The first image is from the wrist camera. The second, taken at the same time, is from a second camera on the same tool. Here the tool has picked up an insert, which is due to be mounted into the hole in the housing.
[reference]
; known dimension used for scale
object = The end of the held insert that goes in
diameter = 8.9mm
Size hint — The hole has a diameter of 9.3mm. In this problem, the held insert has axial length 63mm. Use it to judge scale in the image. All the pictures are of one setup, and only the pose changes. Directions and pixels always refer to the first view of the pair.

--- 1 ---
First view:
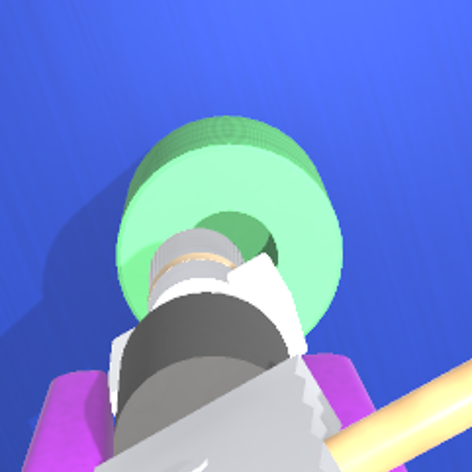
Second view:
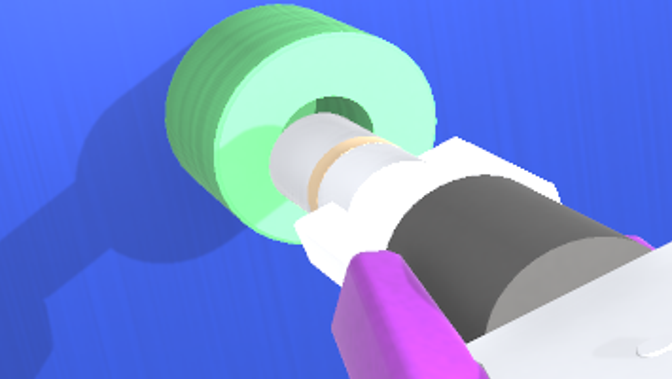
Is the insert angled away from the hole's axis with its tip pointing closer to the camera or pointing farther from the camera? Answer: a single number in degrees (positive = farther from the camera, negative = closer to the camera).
0.0

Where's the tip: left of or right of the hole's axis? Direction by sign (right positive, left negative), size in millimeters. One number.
-3.0

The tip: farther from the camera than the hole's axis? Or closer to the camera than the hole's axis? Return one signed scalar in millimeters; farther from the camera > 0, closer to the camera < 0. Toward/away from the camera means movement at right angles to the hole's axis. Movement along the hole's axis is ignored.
0.0

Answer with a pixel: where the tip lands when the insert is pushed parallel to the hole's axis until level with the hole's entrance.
(197, 260)

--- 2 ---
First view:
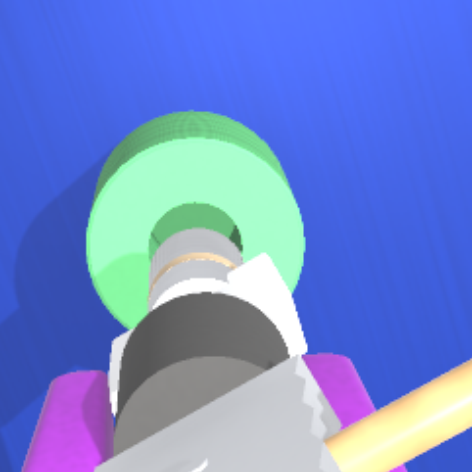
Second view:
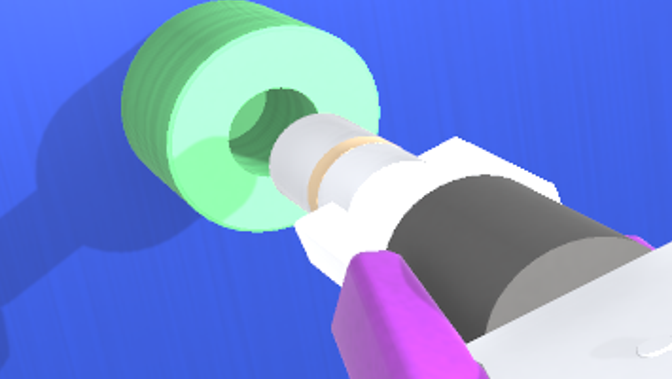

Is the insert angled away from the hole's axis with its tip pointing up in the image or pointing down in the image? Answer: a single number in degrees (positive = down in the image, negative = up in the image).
0.0

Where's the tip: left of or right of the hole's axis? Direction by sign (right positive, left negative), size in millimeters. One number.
0.0

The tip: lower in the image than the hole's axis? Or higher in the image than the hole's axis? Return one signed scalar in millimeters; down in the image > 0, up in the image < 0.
-0.1

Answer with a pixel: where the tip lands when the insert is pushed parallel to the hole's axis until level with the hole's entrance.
(195, 248)

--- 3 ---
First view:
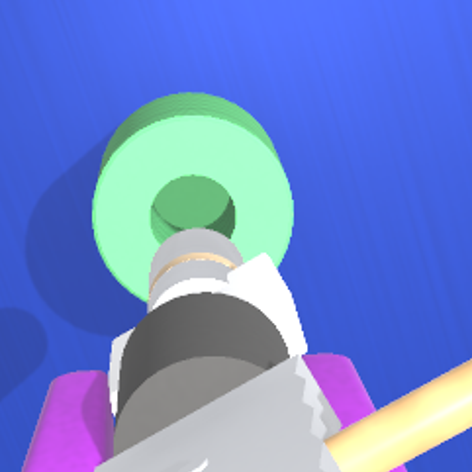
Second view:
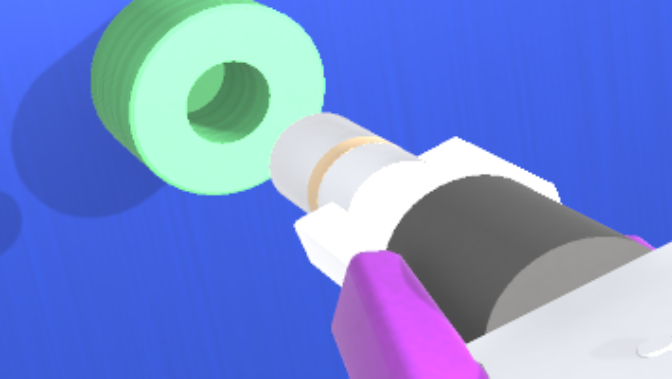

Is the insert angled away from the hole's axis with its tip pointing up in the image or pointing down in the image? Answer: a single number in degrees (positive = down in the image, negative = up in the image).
0.0

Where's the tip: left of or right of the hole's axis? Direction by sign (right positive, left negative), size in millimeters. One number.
0.0

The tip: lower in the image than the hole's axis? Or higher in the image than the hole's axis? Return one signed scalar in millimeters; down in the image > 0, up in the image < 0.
0.0

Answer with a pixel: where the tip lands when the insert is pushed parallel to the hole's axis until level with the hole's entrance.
(192, 217)

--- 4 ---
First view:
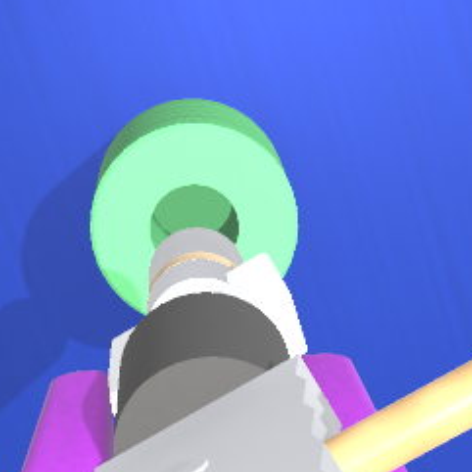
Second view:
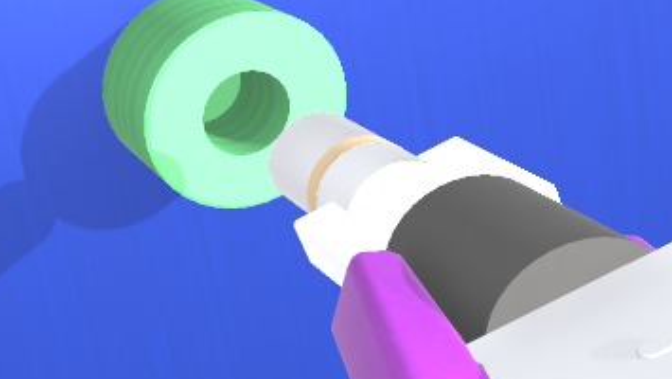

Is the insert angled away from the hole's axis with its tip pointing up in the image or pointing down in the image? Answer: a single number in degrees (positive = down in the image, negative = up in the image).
-0.1

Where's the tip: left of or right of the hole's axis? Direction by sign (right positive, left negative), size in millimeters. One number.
-0.1

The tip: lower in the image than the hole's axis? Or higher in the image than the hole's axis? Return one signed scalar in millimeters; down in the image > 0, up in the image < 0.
0.0

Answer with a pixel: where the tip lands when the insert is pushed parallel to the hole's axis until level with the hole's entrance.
(193, 228)
